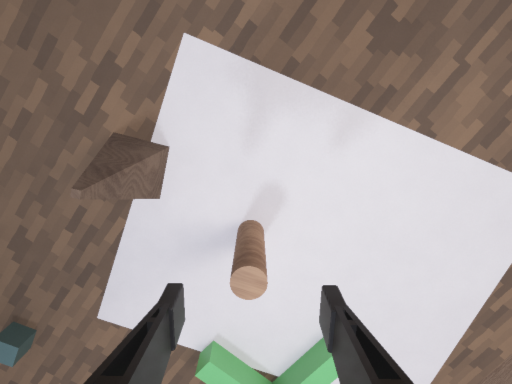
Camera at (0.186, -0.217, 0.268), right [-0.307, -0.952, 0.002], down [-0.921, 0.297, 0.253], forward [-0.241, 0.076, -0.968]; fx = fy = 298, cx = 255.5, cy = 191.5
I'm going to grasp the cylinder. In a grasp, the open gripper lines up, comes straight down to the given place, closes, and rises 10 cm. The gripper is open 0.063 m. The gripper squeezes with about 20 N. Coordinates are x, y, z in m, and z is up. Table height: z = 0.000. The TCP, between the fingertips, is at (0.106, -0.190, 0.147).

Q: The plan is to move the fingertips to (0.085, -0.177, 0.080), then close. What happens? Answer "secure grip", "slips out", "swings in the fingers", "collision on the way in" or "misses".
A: secure grip
